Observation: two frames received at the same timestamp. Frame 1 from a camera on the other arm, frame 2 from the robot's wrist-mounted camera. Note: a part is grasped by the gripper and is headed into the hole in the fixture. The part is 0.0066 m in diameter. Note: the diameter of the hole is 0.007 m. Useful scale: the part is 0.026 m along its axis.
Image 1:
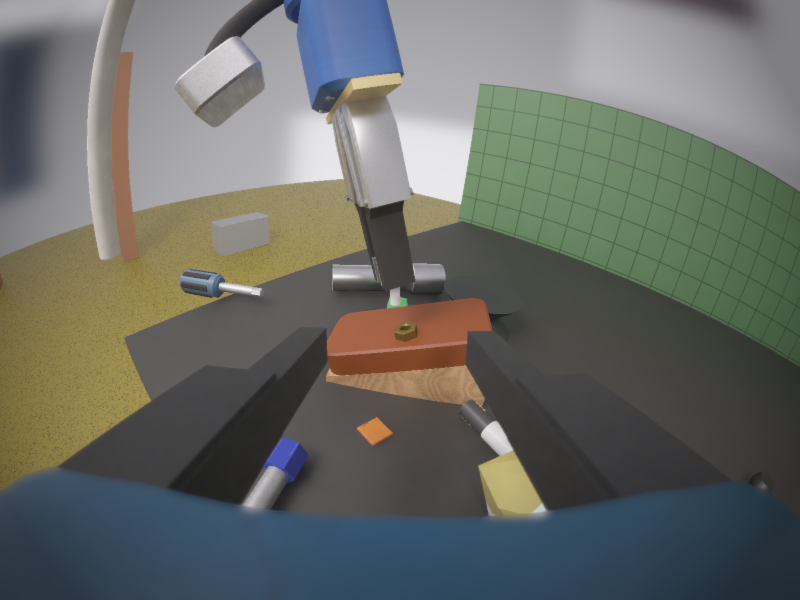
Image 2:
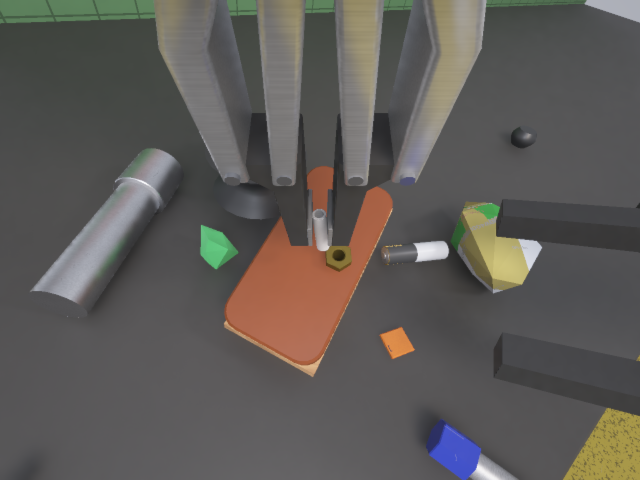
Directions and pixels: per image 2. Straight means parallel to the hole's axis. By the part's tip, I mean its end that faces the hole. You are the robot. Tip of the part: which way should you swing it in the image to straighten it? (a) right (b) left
b

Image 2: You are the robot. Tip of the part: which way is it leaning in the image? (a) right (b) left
a

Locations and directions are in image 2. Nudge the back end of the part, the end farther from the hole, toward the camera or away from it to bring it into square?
Toward the camera

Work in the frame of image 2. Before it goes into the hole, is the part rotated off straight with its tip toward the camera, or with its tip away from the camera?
It's rotated with its tip toward the camera.

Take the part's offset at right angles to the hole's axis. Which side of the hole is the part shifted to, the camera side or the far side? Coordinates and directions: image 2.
The camera side, 1.3 mm.

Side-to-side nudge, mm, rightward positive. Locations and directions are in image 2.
8.8 mm

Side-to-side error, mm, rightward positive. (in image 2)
-8.8 mm
